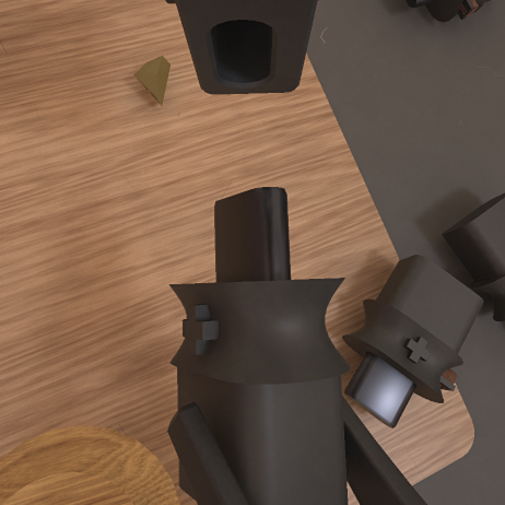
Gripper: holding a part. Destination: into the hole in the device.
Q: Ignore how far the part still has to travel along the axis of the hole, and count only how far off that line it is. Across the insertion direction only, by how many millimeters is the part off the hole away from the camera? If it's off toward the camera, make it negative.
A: +20.1 mm

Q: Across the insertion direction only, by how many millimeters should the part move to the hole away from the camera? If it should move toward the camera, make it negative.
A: -20.1 mm

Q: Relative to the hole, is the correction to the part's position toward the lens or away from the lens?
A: Toward the lens
